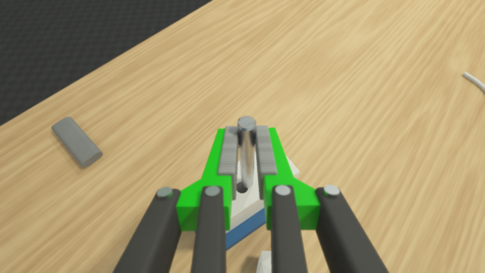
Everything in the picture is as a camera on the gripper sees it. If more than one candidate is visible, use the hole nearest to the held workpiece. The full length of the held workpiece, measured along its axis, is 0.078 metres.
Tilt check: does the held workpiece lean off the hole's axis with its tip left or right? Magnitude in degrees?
0°
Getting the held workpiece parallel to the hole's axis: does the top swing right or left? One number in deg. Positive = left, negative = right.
0
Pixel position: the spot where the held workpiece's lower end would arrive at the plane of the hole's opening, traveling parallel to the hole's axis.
(247, 183)
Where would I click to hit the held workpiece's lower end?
(247, 182)
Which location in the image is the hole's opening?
(242, 187)
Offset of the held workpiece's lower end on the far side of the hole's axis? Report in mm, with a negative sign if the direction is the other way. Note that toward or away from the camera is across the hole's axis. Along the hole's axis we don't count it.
3.0
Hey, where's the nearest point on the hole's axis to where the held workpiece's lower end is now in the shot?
(242, 186)
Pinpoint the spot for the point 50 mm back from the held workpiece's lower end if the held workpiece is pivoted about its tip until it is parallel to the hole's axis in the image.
(246, 151)
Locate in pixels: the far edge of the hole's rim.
(241, 181)
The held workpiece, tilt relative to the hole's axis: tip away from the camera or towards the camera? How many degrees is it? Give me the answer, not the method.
0°
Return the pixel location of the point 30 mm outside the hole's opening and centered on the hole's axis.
(240, 171)
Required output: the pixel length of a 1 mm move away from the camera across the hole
1.3
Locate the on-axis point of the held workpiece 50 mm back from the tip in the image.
(246, 150)
